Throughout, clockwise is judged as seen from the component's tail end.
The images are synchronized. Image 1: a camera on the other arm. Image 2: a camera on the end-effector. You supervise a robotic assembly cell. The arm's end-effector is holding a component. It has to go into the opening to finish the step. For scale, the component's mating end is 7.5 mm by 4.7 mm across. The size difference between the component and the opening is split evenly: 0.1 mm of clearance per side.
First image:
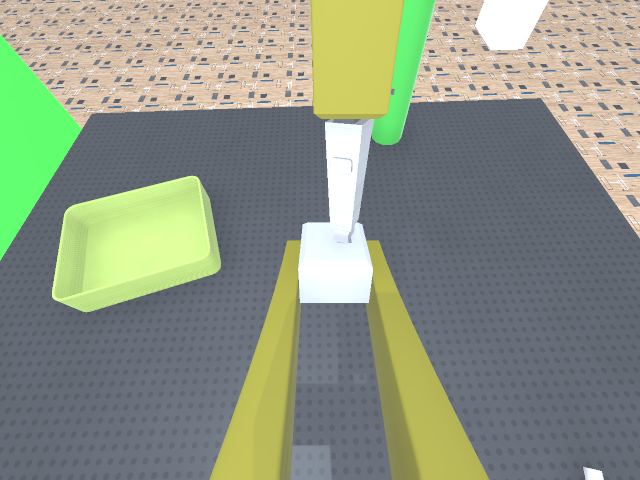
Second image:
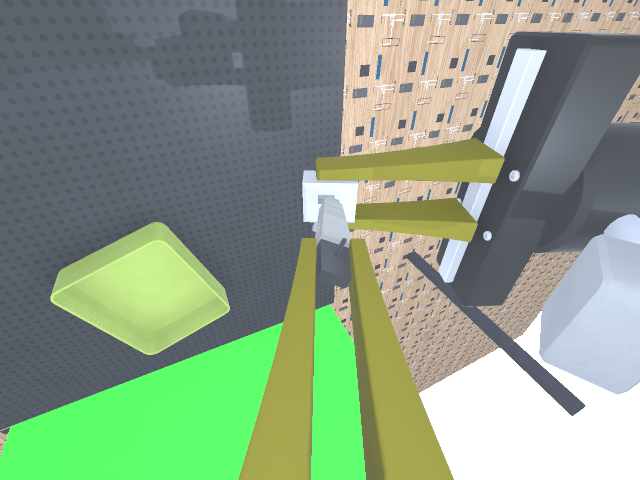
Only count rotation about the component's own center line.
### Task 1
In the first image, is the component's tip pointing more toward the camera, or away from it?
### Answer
away

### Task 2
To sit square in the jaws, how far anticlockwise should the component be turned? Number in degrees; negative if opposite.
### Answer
21.7

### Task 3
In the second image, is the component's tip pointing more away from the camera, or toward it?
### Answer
away

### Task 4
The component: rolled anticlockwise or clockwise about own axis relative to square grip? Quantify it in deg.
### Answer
21.7 deg clockwise
